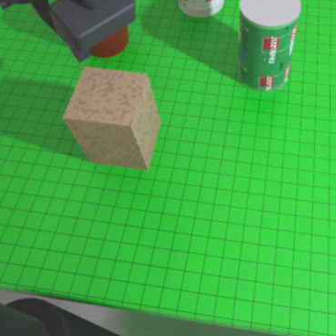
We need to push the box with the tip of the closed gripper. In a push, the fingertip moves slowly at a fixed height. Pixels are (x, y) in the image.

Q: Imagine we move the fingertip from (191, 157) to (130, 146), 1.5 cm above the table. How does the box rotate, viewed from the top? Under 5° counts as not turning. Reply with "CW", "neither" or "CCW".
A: CW
